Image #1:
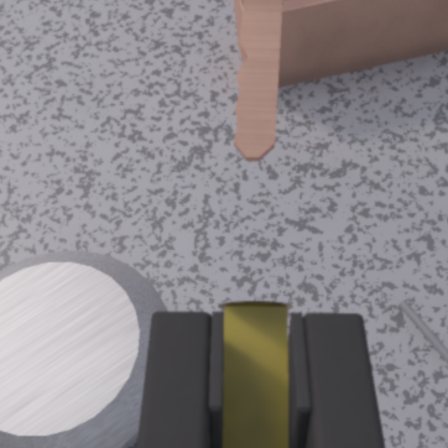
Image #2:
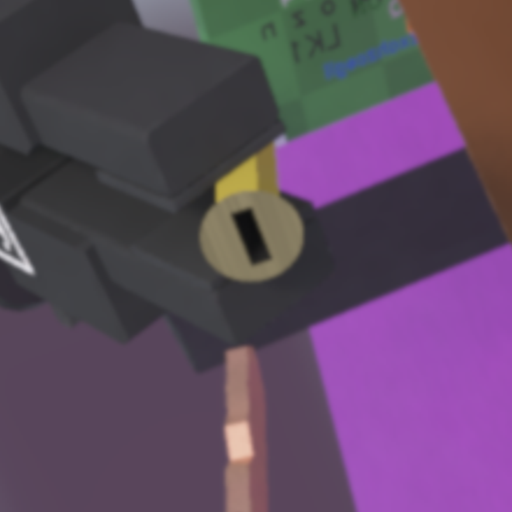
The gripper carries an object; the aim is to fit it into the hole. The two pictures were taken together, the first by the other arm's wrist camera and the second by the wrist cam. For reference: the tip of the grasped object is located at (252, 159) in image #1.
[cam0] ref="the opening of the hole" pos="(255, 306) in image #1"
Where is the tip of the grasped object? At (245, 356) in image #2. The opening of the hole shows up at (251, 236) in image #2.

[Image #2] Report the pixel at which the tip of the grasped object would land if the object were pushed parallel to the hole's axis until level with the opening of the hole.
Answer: (240, 235)
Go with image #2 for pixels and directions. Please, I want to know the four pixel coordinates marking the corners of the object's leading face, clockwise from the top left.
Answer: (232, 351), (252, 346), (257, 362), (237, 366)
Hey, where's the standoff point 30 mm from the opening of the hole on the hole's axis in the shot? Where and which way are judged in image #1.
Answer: (255, 155)
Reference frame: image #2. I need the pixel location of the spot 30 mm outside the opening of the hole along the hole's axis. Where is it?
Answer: (258, 364)
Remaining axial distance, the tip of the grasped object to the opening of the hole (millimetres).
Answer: 28.7 mm
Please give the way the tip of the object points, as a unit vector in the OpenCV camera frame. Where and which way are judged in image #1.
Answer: [-0.06, 0.99, -0.14]
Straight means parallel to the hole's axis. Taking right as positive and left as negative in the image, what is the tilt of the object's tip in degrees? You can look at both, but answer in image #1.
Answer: -3°
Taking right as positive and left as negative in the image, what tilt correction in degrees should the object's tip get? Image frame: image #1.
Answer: 3°
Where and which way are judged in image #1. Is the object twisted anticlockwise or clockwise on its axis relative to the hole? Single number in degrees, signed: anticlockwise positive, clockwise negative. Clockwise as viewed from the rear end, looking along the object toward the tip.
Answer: -3
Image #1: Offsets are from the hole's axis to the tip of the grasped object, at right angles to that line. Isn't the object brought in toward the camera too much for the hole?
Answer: Yes
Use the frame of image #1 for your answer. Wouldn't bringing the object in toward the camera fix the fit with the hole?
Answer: No
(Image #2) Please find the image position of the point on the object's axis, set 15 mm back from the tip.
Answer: (246, 438)
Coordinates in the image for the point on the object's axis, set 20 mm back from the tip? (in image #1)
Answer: (258, 61)
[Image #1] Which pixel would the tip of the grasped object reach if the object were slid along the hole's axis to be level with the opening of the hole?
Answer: (251, 305)
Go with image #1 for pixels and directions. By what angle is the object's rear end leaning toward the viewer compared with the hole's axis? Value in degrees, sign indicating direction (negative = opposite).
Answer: 2
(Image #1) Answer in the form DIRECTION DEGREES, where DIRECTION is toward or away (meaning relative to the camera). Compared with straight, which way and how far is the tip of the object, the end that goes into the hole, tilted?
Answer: away 2
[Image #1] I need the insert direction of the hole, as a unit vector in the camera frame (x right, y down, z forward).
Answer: [-0.01, 0.98, -0.18]
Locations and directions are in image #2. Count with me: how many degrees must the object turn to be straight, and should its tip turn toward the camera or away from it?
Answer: 3 degrees, away from the camera.
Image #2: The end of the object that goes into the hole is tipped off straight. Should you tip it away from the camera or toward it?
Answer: away
